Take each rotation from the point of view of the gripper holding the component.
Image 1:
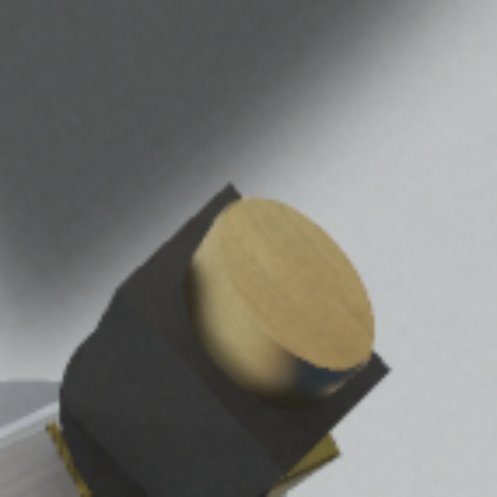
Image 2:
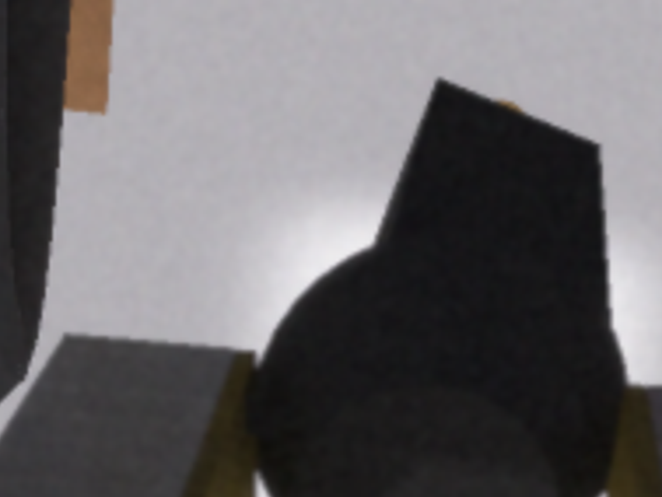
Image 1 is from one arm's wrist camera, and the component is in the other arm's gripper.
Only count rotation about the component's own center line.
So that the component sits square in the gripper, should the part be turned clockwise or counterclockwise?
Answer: Counterclockwise
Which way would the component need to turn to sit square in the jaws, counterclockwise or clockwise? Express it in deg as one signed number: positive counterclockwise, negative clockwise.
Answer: +17
